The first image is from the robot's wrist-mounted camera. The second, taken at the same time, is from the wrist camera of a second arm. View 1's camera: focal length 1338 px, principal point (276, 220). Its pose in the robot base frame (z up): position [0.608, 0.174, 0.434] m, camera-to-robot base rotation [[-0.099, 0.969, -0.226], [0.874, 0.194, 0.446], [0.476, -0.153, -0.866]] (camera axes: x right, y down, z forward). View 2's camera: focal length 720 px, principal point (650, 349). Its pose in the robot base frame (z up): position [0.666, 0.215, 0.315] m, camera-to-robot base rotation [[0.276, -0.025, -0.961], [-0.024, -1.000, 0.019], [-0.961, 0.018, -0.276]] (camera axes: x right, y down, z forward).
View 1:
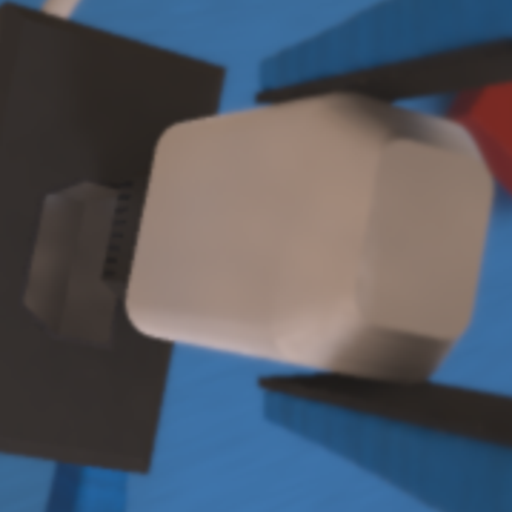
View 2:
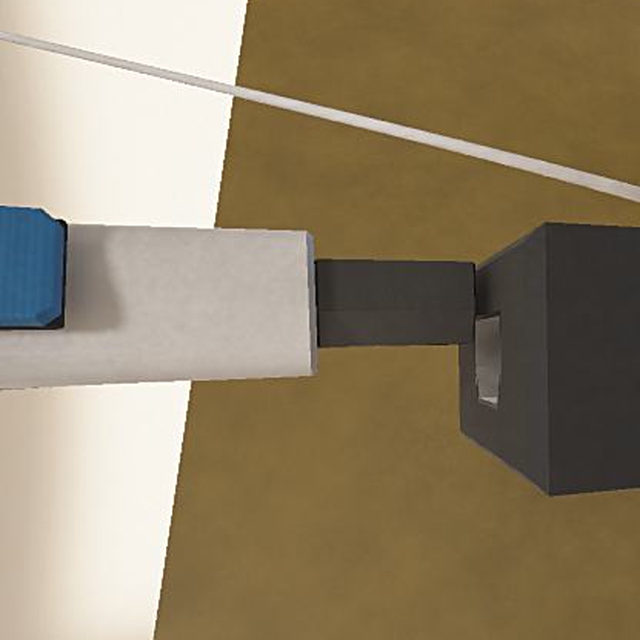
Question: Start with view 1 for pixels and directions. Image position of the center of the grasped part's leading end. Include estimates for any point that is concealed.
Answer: (150, 238)

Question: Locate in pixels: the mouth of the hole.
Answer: (79, 259)

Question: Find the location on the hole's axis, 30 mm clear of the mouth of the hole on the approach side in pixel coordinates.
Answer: (205, 256)

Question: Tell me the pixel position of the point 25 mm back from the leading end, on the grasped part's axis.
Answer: (258, 238)

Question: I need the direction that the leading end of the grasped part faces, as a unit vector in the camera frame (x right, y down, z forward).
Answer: [-0.44, 0.01, 0.90]

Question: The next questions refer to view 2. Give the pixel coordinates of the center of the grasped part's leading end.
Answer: (464, 306)

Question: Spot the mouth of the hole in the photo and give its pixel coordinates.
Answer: (487, 359)

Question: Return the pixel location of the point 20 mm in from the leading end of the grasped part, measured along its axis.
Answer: (269, 307)

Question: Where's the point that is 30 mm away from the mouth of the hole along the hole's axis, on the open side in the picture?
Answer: (172, 366)

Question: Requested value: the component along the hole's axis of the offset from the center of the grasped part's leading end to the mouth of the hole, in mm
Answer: 1.9

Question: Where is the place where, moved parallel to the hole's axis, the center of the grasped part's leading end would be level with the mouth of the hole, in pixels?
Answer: (480, 306)

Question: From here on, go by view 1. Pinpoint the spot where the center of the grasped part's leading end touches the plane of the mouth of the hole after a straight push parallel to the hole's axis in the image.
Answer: (143, 238)

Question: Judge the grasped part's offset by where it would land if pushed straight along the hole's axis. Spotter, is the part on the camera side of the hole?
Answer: No

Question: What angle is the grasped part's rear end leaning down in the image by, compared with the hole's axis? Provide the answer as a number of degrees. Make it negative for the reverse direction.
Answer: 1

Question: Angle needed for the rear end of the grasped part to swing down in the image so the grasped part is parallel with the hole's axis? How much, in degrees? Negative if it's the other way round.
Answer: -1

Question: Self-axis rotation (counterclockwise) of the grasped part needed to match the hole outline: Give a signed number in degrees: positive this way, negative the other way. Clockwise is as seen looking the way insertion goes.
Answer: 0

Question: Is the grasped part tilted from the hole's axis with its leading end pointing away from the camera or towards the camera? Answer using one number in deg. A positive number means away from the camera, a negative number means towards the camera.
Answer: 1

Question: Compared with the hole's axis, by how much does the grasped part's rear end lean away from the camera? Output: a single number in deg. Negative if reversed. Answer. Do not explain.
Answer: -1

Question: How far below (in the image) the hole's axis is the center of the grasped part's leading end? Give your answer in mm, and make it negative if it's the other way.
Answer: -1.8

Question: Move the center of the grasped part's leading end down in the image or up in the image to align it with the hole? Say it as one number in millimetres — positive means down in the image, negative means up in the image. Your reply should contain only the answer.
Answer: 1.8
